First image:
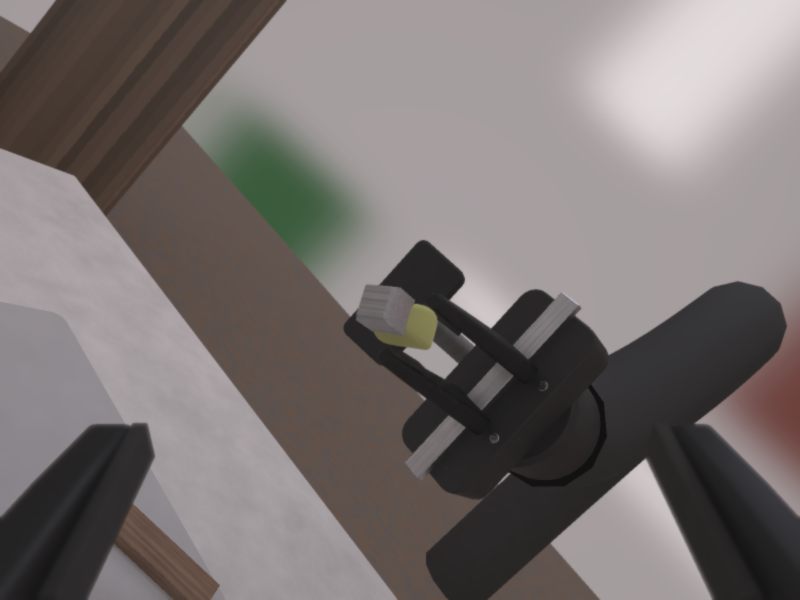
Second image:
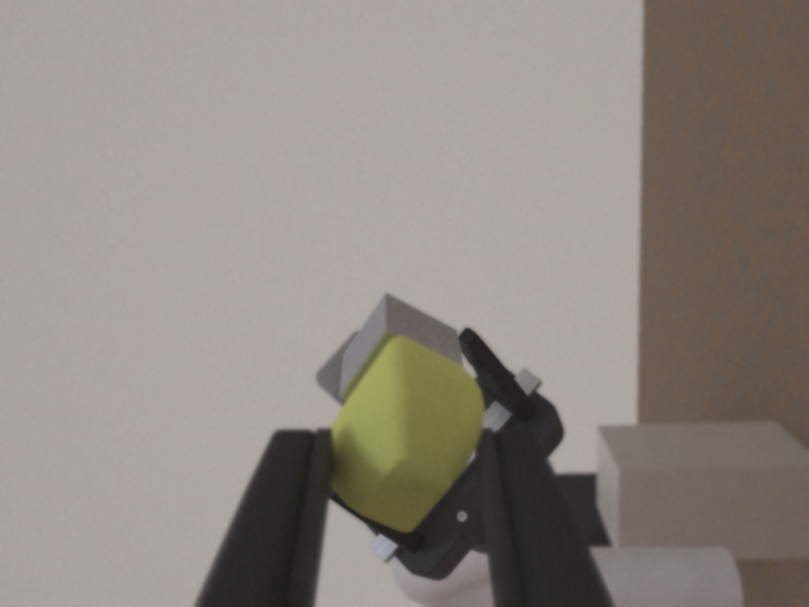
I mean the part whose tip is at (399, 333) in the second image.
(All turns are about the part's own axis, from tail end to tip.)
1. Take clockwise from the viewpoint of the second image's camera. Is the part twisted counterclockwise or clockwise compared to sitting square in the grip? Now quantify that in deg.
32° clockwise
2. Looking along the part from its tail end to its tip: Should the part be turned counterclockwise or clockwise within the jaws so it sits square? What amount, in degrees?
32° counterclockwise
